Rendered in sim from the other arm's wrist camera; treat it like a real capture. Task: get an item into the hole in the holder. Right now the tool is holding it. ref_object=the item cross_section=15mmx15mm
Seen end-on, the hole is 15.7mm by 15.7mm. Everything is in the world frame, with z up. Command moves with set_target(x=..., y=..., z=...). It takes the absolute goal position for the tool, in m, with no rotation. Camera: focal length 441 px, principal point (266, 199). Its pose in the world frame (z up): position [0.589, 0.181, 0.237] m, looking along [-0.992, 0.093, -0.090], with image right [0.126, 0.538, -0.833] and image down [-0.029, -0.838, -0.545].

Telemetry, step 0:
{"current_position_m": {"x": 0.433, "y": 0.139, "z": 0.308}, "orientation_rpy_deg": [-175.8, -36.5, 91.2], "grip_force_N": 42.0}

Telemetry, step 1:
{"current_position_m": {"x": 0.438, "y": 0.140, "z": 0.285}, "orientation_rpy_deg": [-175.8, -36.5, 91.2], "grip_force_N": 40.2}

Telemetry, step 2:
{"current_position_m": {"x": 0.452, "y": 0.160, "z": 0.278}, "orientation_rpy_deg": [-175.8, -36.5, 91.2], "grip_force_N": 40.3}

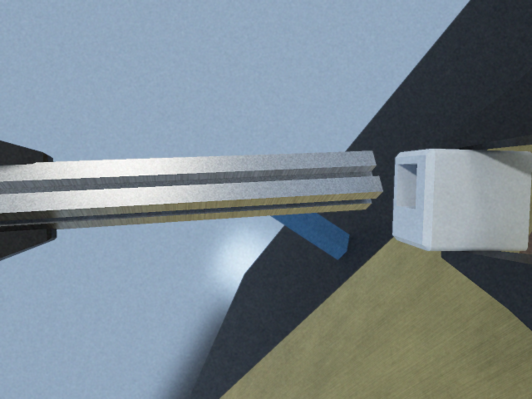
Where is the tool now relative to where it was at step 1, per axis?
{"x": 0.014, "y": 0.020, "z": -0.007}
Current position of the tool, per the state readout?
{"x": 0.452, "y": 0.160, "z": 0.278}
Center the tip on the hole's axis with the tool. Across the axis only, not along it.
set_target(x=0.447, y=0.159, z=0.277)
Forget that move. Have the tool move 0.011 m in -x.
set_target(x=0.441, y=0.160, z=0.278)
